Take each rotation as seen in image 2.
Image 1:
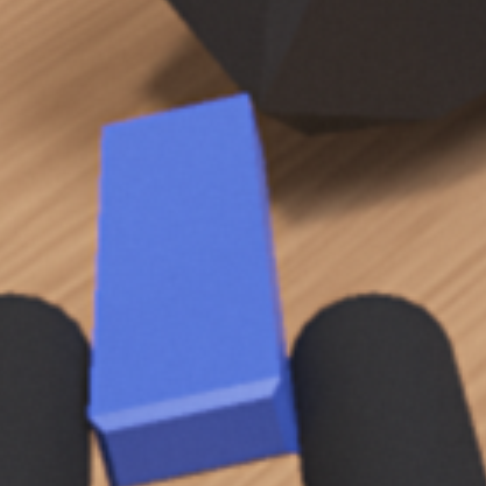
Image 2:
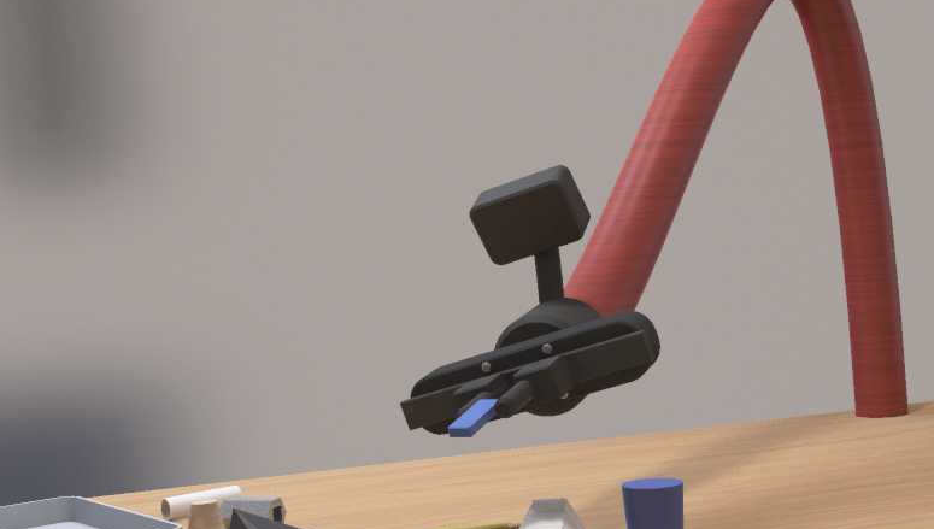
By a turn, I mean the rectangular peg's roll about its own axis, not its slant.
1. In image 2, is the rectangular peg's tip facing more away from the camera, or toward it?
Toward
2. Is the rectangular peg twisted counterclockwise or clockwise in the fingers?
Clockwise
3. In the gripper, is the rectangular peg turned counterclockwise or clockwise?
Clockwise
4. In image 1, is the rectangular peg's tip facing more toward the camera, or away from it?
Away
